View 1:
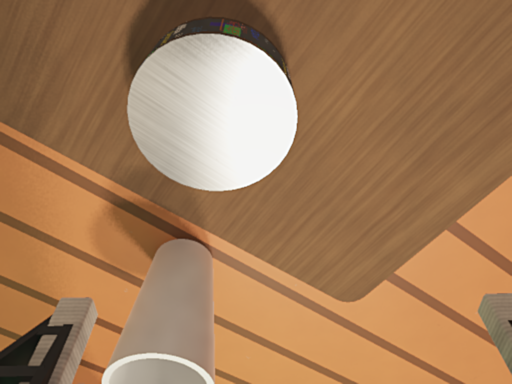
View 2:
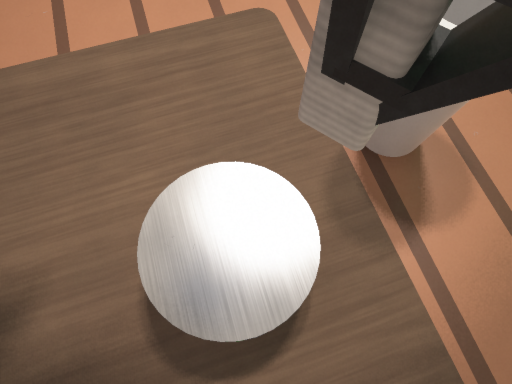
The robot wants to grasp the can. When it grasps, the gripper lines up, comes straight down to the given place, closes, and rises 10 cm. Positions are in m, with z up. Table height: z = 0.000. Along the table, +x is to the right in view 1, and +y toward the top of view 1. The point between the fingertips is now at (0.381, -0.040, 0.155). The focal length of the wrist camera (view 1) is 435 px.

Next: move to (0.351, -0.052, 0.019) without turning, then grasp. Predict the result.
It's held firmly, and lifts cleanly.

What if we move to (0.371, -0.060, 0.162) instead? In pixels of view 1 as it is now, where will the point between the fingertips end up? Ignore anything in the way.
(249, 371)

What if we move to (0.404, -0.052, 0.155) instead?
(364, 331)

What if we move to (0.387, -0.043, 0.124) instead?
(297, 239)

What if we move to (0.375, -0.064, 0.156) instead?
(263, 360)

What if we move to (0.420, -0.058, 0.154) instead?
(412, 342)

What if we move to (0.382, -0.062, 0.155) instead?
(286, 352)

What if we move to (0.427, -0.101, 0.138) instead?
(396, 379)
